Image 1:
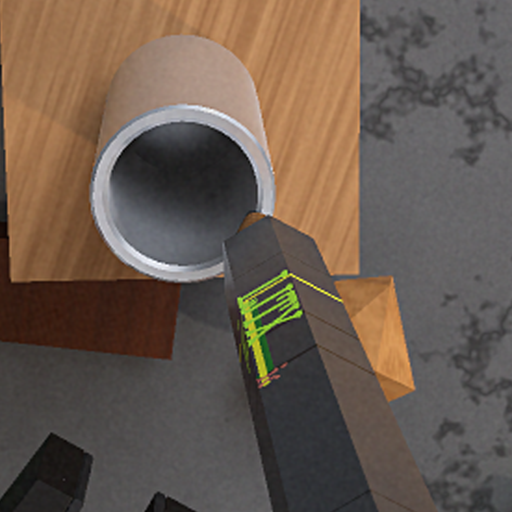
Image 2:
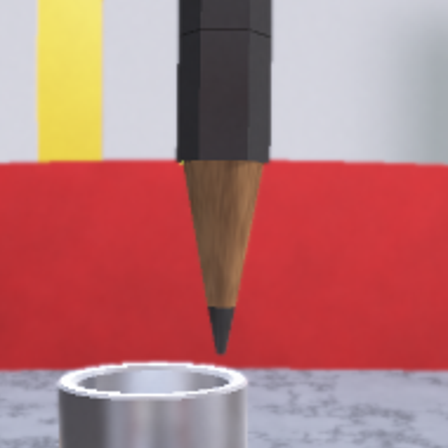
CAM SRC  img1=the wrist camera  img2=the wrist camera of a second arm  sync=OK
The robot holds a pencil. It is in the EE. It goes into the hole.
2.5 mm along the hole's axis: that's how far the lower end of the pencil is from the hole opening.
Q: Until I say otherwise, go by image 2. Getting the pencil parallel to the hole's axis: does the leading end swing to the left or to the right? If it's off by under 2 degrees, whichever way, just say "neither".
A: neither
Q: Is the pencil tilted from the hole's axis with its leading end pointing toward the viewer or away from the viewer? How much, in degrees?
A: toward, 3 degrees
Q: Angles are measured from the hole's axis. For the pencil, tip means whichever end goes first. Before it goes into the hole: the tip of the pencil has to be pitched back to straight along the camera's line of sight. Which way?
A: Away from the lens
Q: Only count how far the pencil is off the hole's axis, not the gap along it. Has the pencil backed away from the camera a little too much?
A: Yes
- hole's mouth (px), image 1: (182, 195)
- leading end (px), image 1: (252, 214)
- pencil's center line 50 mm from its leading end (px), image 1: (295, 346)
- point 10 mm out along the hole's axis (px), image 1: (183, 219)
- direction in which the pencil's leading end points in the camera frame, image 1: [-0.08, -0.18, 0.98]
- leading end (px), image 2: (220, 354)
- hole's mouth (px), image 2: (152, 378)
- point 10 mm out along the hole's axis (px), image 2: (151, 292)
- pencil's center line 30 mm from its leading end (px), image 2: (224, 99)
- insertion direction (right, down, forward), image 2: [-0.01, 0.95, 0.30]
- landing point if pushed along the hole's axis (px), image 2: (220, 374)
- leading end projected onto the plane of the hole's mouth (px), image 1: (251, 208)
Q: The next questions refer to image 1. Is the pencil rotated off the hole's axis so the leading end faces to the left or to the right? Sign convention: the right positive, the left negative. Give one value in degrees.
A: -2
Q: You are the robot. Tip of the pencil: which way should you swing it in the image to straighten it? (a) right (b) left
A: a
